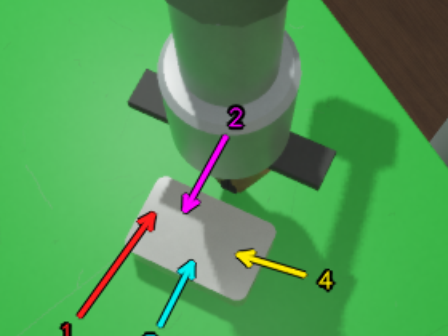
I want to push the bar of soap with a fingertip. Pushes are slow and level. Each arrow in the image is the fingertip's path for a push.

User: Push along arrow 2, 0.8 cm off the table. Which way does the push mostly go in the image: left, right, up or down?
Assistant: down

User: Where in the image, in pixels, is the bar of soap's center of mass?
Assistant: (201, 242)

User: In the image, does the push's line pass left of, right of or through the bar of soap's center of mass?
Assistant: Left of it

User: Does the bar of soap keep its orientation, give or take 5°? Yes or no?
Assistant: No
